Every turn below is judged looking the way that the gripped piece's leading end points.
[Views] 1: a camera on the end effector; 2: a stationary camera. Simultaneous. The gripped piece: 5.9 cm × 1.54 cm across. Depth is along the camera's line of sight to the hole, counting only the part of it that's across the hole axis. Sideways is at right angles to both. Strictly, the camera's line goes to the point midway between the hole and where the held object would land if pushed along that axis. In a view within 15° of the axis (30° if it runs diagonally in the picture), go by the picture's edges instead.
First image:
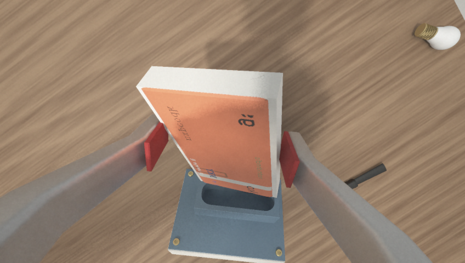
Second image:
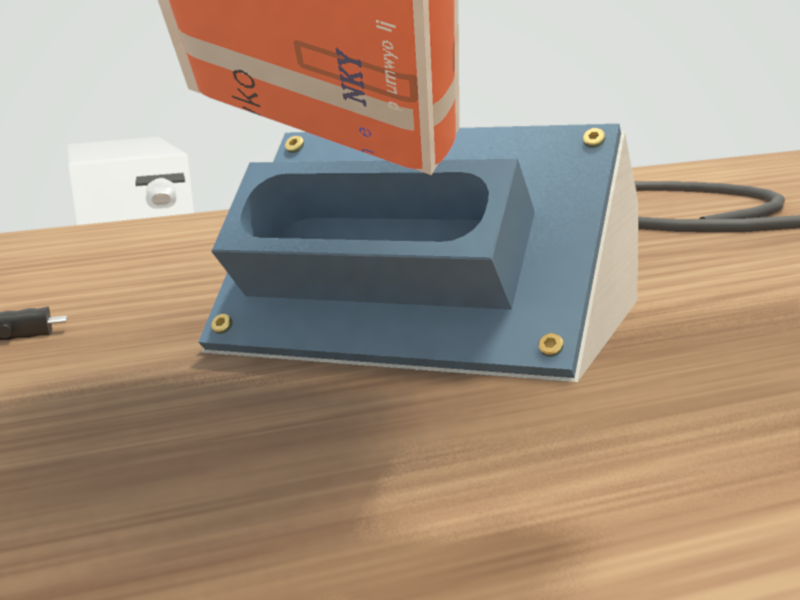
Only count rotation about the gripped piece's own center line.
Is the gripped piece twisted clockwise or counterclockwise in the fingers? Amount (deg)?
12 degrees clockwise
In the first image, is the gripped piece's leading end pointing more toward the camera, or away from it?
Away
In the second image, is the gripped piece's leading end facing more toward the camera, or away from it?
Away
